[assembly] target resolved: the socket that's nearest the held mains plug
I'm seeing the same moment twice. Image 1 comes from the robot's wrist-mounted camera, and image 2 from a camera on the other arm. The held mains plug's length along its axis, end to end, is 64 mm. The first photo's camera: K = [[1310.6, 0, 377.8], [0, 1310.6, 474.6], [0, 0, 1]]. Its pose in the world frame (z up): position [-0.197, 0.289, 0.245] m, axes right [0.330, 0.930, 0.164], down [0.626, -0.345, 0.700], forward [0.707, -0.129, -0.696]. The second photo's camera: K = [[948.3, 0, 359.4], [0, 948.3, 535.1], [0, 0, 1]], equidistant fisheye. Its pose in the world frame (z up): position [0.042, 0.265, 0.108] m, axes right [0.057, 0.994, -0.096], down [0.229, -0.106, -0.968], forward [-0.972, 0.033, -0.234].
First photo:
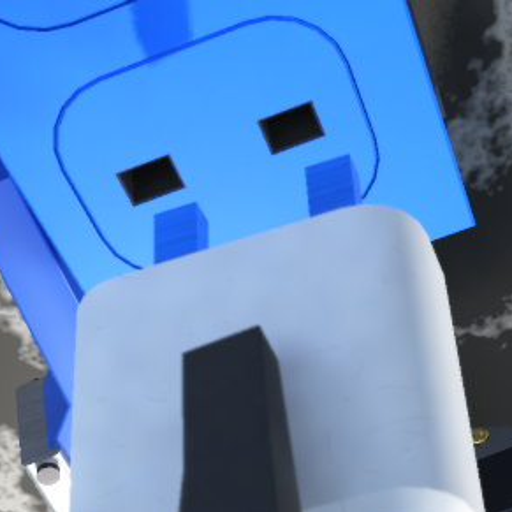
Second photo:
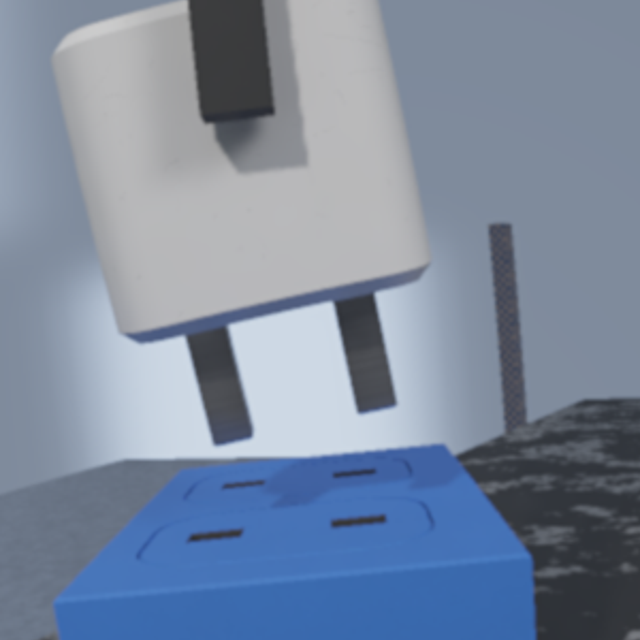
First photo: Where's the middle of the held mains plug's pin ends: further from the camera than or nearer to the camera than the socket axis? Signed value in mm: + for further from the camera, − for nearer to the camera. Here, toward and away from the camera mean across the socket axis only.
-3
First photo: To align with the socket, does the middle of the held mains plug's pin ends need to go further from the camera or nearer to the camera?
Further
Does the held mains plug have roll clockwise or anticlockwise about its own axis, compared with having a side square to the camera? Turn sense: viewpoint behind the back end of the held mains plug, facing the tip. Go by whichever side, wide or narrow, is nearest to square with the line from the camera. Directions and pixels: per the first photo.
Anticlockwise
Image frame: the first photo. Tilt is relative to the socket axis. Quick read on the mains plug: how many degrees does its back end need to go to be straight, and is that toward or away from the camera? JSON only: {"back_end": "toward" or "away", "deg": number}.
{"back_end": "toward", "deg": 9.6}
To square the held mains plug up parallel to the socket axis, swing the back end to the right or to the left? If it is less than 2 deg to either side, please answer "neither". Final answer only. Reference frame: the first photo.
Right
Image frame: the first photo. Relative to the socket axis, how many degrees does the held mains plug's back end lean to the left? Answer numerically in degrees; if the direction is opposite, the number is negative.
+4.3
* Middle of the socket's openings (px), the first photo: (220, 154)
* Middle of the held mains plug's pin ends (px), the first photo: (255, 192)
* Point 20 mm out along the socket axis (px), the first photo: (232, 233)
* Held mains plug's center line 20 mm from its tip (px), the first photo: (262, 301)
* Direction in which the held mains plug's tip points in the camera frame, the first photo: [-0.10, -0.82, 0.57]
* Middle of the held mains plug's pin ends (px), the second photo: (305, 424)
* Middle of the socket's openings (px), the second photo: (286, 528)
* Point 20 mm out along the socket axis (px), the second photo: (271, 397)
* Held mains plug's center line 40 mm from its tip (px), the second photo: (245, 163)
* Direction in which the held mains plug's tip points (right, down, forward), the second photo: [0.20, 0.91, 0.37]
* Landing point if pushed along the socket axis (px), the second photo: (316, 522)
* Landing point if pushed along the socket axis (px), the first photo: (245, 134)
